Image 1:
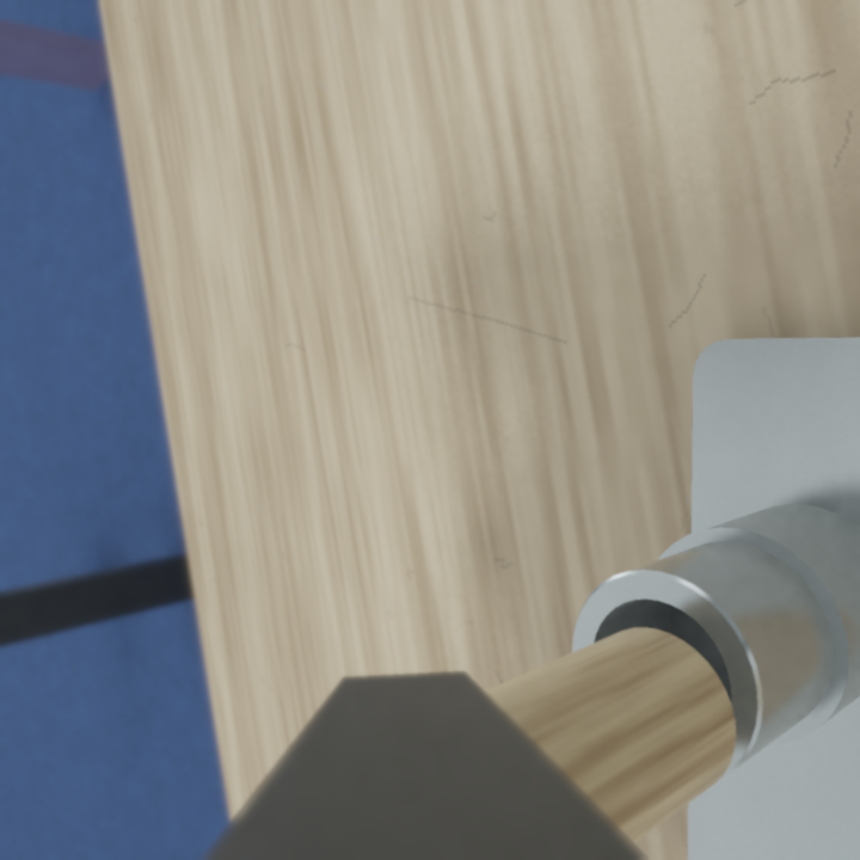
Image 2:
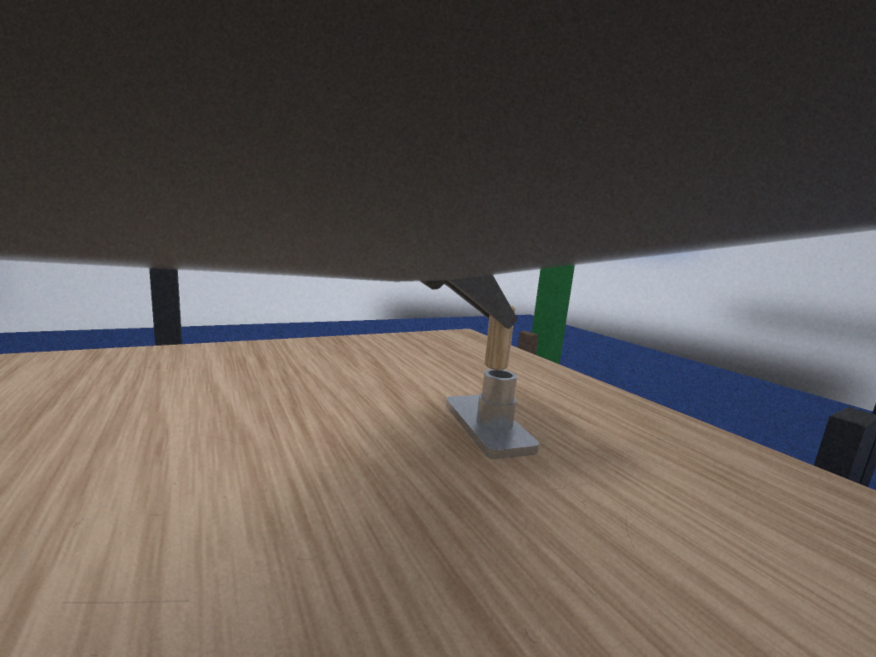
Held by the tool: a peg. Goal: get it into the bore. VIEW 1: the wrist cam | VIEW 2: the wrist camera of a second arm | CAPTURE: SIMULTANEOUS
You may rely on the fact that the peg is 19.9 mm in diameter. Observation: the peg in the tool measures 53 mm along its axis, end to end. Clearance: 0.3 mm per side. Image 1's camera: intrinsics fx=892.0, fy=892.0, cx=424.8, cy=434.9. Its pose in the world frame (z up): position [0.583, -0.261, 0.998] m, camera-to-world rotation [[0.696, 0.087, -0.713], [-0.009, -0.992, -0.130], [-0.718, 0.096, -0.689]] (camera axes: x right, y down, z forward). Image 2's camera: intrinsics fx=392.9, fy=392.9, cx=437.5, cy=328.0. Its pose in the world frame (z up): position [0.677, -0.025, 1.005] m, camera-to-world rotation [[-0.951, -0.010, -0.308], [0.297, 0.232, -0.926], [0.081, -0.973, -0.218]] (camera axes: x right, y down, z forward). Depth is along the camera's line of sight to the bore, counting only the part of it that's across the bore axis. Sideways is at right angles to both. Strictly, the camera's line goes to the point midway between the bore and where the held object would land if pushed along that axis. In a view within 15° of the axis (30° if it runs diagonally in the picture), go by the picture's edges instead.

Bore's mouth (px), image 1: (657, 677)
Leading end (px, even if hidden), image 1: (666, 705)
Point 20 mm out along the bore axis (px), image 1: (563, 726)
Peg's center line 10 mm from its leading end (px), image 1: (619, 732)
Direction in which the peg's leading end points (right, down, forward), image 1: [0.72, -0.10, 0.69]
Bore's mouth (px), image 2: (500, 374)
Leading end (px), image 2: (495, 367)
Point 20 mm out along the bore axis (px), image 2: (503, 351)
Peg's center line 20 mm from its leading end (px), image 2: (498, 343)
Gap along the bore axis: 6 mm
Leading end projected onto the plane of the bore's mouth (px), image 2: (495, 374)
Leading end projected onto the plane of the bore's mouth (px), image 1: (693, 689)

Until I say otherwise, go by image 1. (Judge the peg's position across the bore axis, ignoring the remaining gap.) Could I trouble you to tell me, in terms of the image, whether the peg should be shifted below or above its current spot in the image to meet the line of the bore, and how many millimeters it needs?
Above, 3 mm

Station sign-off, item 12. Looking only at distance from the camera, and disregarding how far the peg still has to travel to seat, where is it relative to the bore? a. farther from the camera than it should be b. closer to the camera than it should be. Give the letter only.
b
